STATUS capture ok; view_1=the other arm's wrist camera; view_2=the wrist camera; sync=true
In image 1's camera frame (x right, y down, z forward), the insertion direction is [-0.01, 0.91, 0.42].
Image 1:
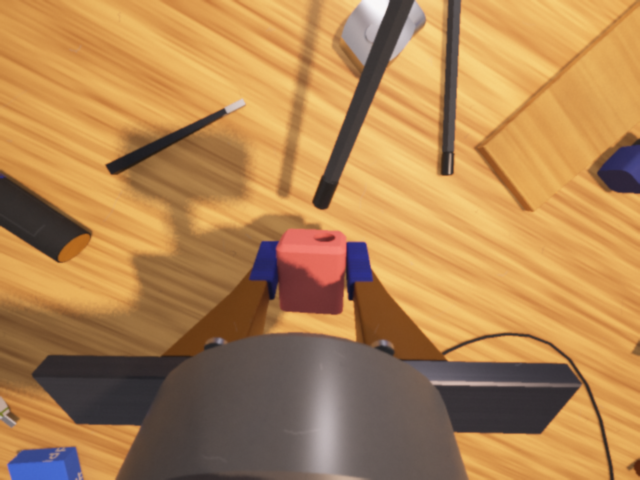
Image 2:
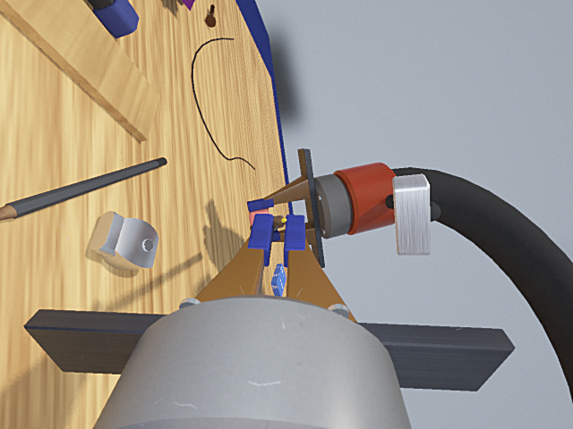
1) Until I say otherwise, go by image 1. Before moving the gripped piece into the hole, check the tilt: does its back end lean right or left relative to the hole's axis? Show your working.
Leading end at (319, 206)
50 mm back along its center line: (375, 67)
If it were straight, that would be at (320, 56)
The difference has a component of 52.5 px right
At about 3.27 px/mm, that's 52.5 / 3.27 = 16.1 mm
Its back end leans asin(16.1 / 50) = 19° that way, so its leading end points left
Answer: Right

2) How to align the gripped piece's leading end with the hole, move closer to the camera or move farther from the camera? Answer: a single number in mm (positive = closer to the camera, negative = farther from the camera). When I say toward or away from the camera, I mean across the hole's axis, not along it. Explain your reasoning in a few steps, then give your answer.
Image 1: leading end at (319, 206), hole at (324, 237)
Image 2: leading end at (253, 228), hole at (259, 221)
Let g be the gap along the axis, d the offset away from image 1's camera, and s the offset to the right in image 1
s ≈ -2.0 mm
In image 1 it looks 12.1 mm out along the axis: 0.91 g + 0.41 d = 12.1
In image 2 it looks -5.1 mm across the axis (right is positive): -0.97 d - 0.23 s = -5.1
Solving: g = 10.7 mm, d = 5.7 mm
Answer: 5.7

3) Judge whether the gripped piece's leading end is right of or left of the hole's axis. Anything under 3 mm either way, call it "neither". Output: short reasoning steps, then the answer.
Leading end at (319, 206), hole at (324, 237)
Gap along the axis ≈ 10.7 mm
Pushed straight in, it lands at (319, 231)
Its miss has a component of 5.0 px left
Scale that way ≈ 2.52 px/mm
Offset = 5.0 / 2.52 = 2.0 mm
Answer: neither

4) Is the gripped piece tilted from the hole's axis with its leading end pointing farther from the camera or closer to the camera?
Farther
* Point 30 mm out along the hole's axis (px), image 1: (325, 158)
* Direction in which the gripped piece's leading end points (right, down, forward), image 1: [-0.33, 0.75, 0.58]
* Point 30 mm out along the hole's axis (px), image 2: (259, 232)
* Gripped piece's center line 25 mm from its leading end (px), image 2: (256, 227)
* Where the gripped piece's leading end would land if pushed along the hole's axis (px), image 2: (253, 224)

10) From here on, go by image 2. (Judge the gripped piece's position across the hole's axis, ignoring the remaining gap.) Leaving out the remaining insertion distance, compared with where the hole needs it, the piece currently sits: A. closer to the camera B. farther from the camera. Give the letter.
B

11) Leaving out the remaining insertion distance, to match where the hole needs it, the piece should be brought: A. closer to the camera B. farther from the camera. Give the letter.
A
